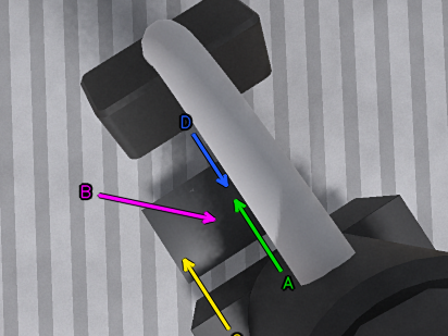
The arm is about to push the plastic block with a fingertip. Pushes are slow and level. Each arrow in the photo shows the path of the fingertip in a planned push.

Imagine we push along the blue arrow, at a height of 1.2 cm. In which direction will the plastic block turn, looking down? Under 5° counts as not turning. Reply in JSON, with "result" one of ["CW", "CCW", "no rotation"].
{"result": "CW"}

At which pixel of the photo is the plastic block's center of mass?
(208, 218)

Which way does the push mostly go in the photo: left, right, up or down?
down

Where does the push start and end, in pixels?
From (193, 134) to (226, 185)
